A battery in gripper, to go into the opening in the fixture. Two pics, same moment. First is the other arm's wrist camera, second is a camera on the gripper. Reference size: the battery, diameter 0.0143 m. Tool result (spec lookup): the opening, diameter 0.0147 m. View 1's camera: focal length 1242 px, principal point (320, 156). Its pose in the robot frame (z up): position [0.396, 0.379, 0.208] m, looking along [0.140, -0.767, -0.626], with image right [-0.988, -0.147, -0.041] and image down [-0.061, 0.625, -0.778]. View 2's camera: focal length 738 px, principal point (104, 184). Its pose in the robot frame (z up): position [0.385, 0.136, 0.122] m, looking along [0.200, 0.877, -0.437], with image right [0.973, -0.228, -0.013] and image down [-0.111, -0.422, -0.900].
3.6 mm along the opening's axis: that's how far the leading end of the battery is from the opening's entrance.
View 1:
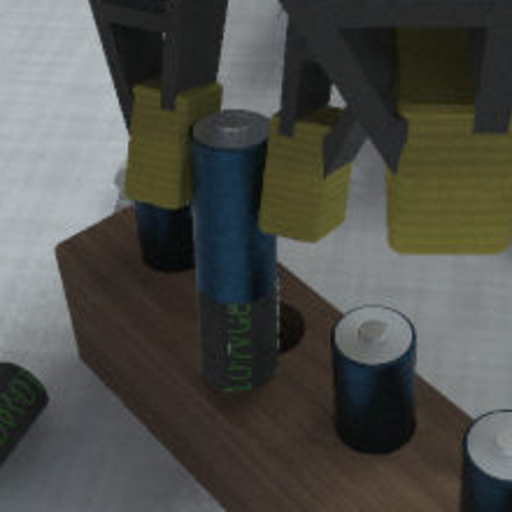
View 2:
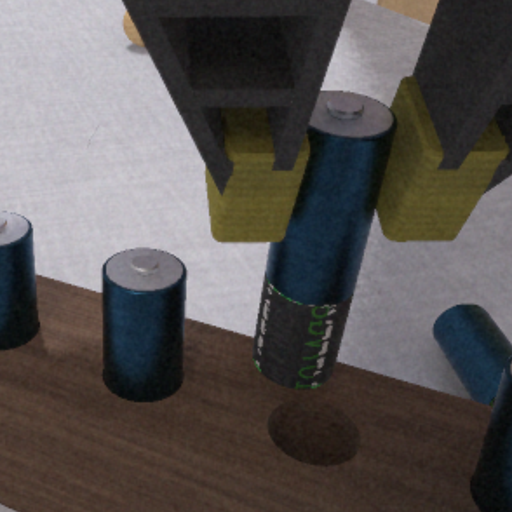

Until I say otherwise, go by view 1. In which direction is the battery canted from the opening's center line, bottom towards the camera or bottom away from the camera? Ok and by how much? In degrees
8° towards
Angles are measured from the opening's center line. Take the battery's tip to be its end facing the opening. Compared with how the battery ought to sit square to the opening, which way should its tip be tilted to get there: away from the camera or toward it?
Away from the camera
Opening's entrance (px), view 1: (267, 328)
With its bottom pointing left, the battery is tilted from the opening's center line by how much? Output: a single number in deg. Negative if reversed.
4
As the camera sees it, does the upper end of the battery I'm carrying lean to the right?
Yes
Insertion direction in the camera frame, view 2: [0.01, 0.90, 0.44]
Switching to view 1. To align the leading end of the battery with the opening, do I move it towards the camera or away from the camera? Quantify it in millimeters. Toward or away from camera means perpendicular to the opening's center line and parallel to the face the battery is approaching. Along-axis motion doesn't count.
12.3 mm away
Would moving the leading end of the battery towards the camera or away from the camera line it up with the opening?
Away
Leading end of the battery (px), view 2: (292, 358)
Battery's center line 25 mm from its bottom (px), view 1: (236, 254)
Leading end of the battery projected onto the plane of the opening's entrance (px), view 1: (240, 380)
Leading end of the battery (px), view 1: (239, 367)
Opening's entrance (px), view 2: (313, 431)
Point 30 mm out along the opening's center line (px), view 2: (336, 275)
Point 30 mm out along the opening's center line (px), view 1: (256, 211)
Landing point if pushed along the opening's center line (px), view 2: (290, 374)
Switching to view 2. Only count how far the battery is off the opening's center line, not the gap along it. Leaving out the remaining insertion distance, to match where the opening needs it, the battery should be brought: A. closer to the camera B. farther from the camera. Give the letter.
A
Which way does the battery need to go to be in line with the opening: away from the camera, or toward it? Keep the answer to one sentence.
It needs to go toward the camera.
